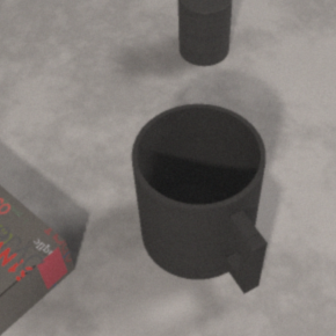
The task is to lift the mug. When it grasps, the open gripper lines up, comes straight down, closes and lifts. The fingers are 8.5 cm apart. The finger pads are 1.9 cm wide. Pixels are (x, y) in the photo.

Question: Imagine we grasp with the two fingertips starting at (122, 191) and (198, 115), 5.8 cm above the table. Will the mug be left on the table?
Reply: Yes.
